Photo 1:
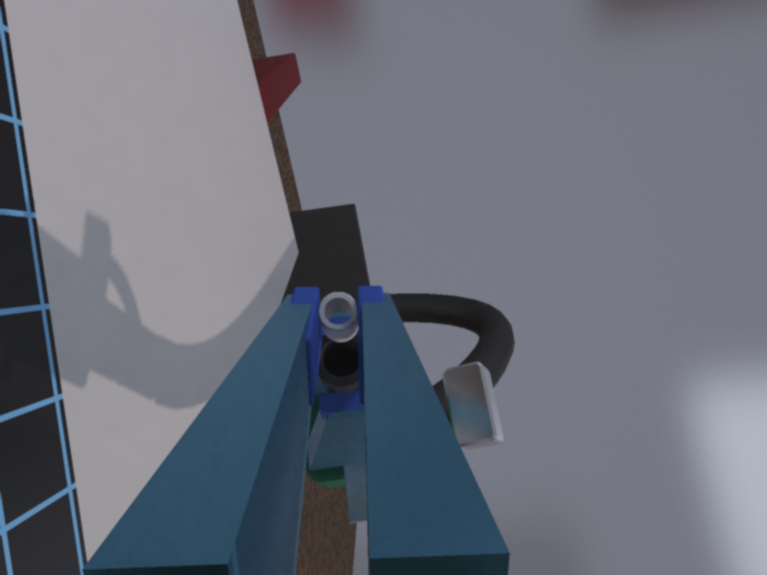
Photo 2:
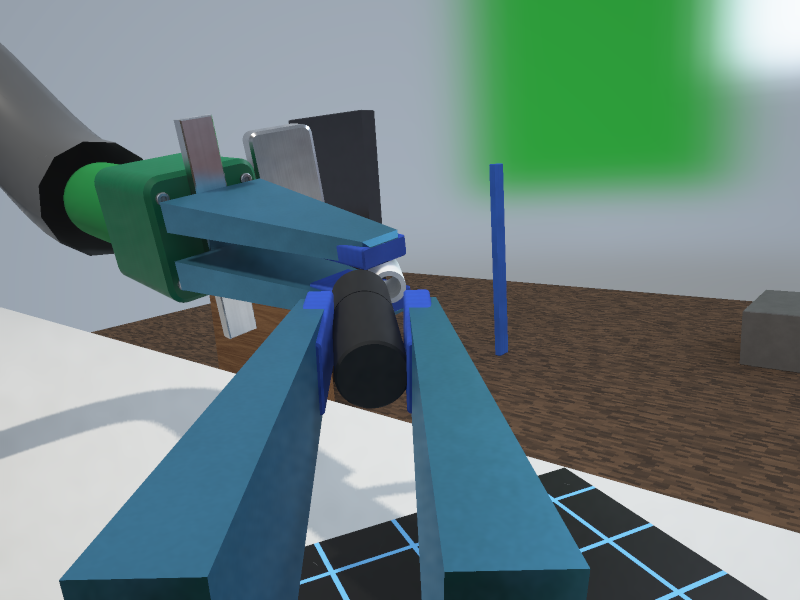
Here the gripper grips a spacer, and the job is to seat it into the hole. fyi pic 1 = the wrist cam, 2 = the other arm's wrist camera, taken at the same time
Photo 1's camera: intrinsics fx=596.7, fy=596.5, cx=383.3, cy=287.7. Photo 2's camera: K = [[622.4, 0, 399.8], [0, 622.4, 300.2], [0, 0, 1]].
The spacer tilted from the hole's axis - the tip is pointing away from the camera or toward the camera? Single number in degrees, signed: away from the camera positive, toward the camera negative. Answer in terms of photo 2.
0
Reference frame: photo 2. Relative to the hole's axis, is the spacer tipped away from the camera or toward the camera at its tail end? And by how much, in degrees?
0 degrees
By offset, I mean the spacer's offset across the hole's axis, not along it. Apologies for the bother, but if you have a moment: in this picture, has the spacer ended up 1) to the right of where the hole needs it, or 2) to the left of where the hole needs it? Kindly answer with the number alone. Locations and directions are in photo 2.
1
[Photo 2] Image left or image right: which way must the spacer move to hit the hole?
Image left
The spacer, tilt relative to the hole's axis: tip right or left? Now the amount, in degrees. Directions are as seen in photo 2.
0 degrees
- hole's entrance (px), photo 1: x=341, y=357
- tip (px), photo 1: x=340, y=324
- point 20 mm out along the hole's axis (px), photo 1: x=338, y=344
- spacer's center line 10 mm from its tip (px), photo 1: x=339, y=315
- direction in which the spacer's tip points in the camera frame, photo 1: [-0.03, 0.27, 0.96]
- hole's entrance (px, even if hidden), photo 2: x=360, y=297
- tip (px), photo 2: x=388, y=287
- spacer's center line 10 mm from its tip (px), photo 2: x=385, y=275
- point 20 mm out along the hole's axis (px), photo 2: x=356, y=272
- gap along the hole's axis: 4.0 mm
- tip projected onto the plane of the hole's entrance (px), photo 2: x=390, y=292
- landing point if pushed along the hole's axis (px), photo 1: x=341, y=327
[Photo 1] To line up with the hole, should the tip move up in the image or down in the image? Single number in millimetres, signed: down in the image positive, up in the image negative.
8.0
